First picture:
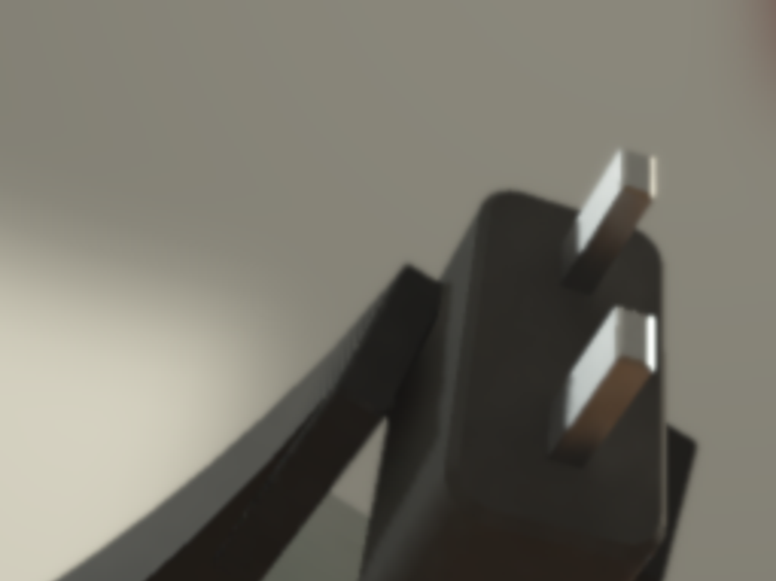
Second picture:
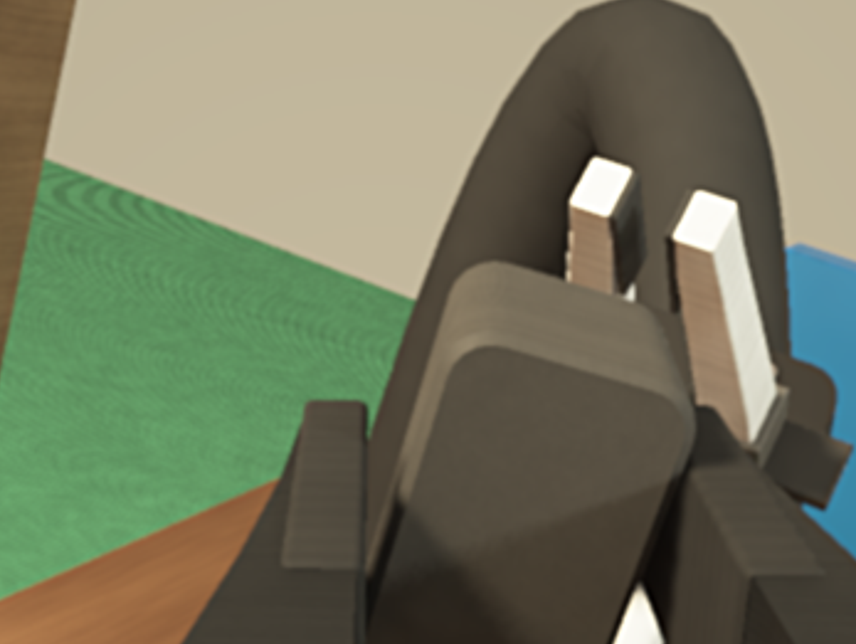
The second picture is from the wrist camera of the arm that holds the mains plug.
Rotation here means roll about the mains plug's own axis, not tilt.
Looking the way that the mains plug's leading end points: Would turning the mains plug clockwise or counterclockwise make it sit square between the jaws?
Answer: counterclockwise
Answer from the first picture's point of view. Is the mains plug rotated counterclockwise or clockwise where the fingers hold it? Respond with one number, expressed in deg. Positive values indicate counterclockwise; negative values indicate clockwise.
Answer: +15
